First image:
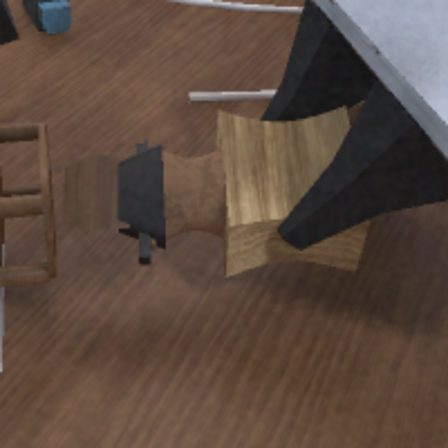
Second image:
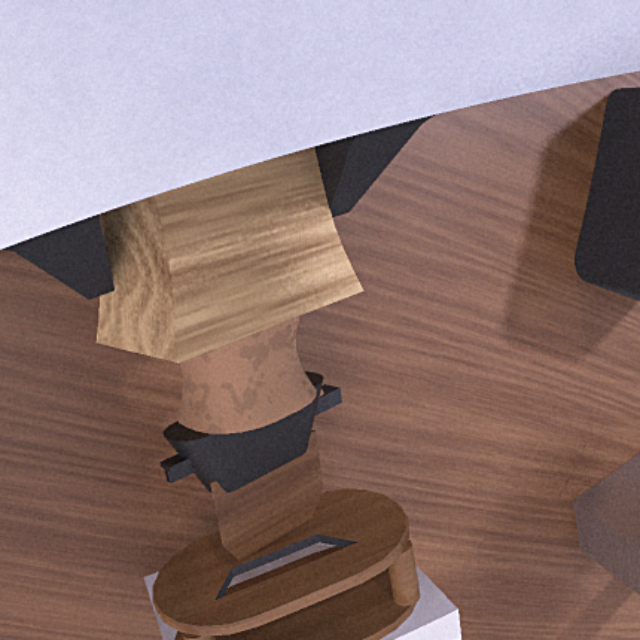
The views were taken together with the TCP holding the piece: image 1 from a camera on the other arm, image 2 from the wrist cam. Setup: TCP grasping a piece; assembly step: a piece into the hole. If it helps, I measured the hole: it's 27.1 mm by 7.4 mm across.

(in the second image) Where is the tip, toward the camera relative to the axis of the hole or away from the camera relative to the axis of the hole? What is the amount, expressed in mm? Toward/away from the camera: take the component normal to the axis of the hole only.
away, 4 mm
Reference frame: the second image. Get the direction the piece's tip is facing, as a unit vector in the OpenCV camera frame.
[0.20, 0.92, 0.35]
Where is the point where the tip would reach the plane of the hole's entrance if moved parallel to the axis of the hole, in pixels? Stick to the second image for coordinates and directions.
(273, 550)
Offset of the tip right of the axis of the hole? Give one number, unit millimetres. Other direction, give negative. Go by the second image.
-1
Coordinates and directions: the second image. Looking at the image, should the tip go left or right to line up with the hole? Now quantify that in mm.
right, 1 mm
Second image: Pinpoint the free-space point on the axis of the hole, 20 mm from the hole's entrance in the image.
(252, 464)
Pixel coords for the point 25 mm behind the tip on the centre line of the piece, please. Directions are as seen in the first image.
(160, 195)
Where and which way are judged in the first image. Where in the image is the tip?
(64, 199)
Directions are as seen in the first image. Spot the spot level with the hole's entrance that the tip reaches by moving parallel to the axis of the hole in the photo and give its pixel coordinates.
(52, 200)
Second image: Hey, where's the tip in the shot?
(269, 535)
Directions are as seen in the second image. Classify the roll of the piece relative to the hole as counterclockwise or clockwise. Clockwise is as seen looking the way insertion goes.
counterclockwise
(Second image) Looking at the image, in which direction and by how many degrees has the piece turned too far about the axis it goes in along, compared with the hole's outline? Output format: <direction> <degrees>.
counterclockwise 23
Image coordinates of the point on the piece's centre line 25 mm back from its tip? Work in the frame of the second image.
(247, 407)
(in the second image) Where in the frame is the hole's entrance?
(281, 561)
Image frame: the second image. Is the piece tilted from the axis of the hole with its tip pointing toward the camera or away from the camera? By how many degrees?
toward, 1°
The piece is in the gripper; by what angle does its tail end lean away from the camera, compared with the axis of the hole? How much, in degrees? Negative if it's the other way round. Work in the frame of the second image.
1
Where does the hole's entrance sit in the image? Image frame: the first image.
(50, 186)
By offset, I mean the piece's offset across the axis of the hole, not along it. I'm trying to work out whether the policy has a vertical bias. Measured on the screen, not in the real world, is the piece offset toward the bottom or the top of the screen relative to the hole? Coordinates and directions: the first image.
Bottom
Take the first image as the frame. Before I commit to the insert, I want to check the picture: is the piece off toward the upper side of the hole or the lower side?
It's off toward the lower side in the picture.
